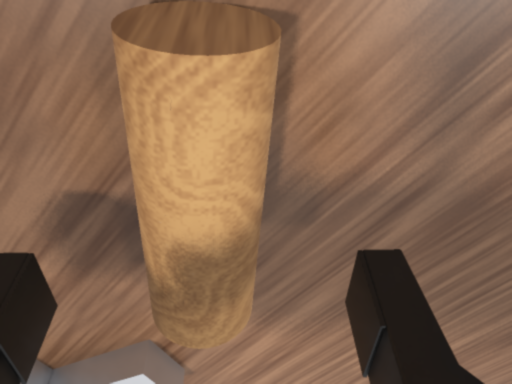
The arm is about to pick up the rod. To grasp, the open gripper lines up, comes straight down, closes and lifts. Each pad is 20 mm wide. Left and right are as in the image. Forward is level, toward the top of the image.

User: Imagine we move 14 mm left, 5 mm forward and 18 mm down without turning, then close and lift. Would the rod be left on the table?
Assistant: No.

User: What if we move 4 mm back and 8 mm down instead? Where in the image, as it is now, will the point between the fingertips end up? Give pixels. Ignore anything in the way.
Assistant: [204, 263]

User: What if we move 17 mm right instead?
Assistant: [267, 277]

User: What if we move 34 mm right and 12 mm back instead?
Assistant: [332, 305]
